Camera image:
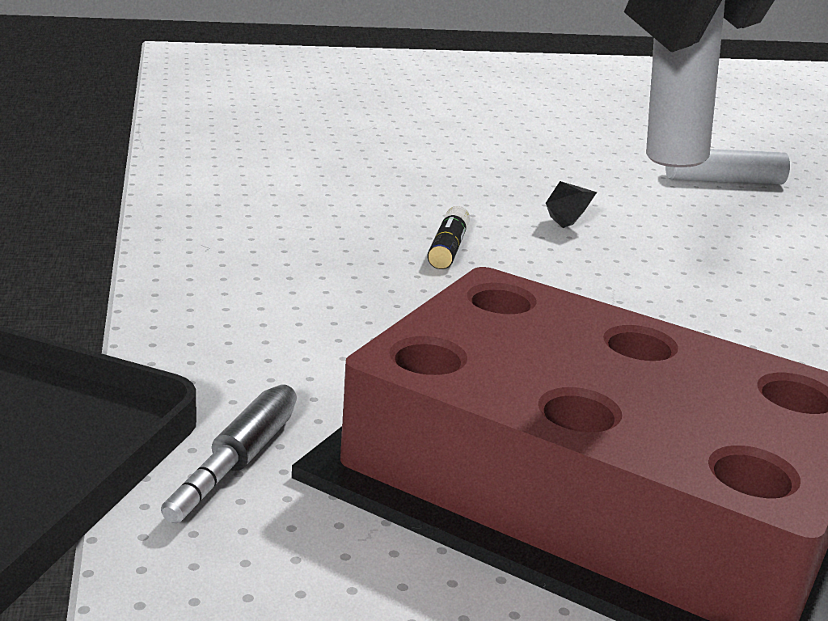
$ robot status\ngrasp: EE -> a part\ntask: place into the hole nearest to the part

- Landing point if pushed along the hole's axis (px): (641, 342)
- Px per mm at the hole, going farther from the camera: 1.6
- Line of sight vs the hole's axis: 63.1 deg
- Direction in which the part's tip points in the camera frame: [0.04, 0.88, 0.48]
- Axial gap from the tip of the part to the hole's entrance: 54.9 mm
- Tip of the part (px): (677, 157)
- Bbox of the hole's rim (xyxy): [609, 327, 672, 357]
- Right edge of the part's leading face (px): (706, 159)

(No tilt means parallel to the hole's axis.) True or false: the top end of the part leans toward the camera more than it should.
True
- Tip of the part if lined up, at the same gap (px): (676, 157)
